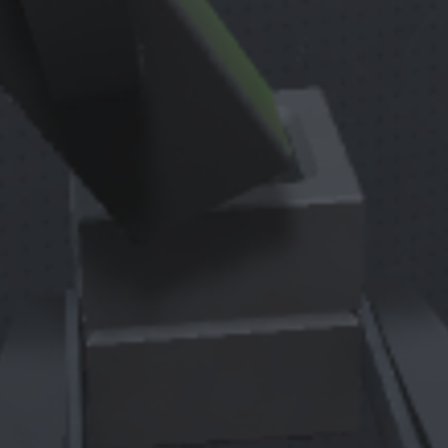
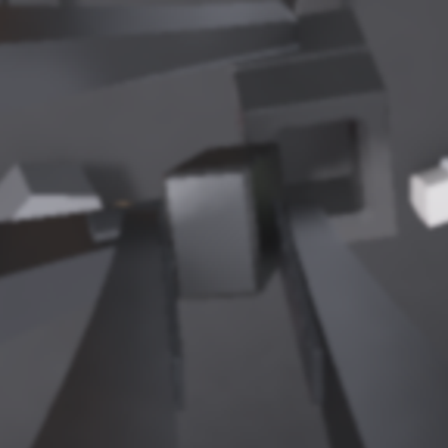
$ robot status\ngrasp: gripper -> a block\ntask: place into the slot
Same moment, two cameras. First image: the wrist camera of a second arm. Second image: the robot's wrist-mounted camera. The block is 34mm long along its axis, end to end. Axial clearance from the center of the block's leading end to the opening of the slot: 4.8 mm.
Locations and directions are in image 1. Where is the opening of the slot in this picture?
(206, 148)
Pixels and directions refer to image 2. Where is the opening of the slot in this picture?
(322, 176)
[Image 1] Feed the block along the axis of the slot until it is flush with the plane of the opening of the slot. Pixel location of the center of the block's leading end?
(207, 215)
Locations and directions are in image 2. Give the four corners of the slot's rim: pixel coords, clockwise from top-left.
(276, 134), (358, 122), (367, 216), (288, 228)
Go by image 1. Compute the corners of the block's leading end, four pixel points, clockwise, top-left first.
(129, 171), (266, 100), (289, 169), (145, 242)
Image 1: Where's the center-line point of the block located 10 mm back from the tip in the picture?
(153, 102)
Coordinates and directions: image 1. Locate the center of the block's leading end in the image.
(206, 170)
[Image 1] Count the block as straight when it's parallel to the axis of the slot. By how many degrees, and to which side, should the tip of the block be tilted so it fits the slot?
26.7° to the left
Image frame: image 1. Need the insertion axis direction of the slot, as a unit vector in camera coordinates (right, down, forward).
[0.07, 0.89, 0.46]
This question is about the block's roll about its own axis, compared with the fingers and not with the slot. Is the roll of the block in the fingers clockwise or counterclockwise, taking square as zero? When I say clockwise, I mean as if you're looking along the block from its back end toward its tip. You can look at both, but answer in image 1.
counterclockwise
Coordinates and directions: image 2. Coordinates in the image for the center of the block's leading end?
(248, 198)
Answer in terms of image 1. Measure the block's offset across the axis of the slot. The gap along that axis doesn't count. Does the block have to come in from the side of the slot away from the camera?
No
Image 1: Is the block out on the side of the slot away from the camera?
No
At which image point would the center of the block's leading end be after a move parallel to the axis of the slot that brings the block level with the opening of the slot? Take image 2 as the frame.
(244, 180)
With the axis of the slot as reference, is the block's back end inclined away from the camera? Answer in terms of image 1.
no
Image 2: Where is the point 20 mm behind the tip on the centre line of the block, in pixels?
(227, 218)
